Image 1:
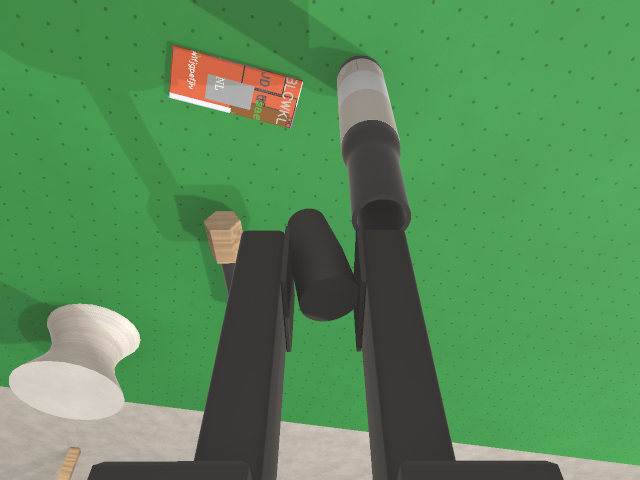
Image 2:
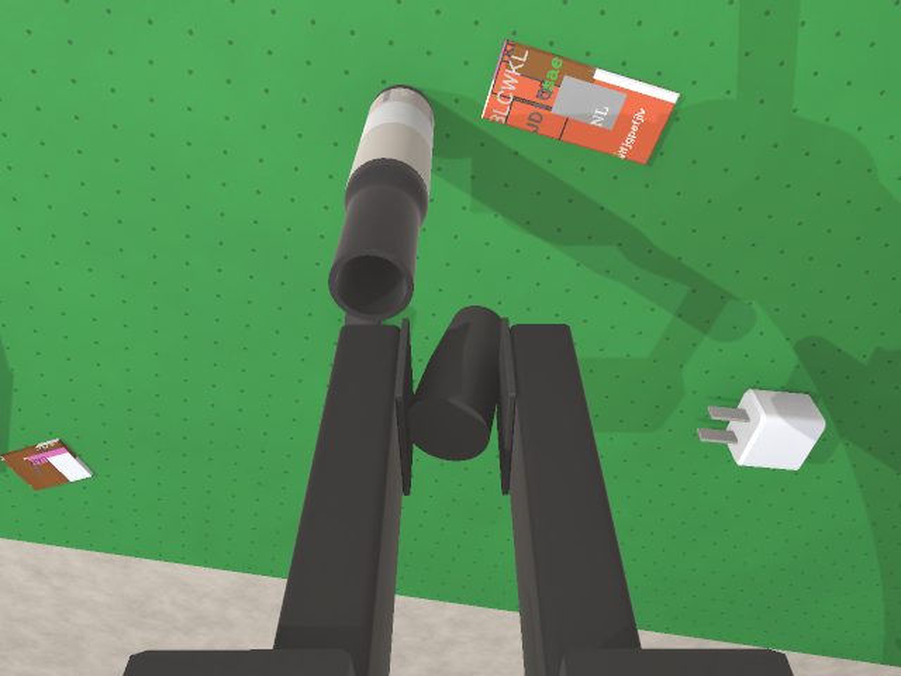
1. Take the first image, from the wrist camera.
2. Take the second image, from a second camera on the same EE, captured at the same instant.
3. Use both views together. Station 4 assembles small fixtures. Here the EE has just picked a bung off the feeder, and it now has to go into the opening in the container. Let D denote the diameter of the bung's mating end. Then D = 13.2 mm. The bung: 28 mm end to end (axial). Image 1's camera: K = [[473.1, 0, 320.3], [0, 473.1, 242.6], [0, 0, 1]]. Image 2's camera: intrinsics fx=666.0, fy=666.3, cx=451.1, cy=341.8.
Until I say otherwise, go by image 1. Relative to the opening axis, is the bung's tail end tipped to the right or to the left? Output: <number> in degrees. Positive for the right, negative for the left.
+12
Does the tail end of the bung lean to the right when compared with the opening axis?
yes
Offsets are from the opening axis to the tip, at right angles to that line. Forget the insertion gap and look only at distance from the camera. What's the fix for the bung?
Move it away from the camera.
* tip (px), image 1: (306, 224)
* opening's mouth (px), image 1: (381, 219)
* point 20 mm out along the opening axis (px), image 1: (388, 268)
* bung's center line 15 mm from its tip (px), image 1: (318, 261)
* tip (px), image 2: (478, 327)
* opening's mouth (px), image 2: (371, 286)
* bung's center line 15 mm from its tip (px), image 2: (462, 378)
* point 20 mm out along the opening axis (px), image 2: (359, 348)
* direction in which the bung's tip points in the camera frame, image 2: [0.21, -0.60, 0.77]
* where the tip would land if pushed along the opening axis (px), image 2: (477, 304)
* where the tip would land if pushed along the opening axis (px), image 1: (307, 206)
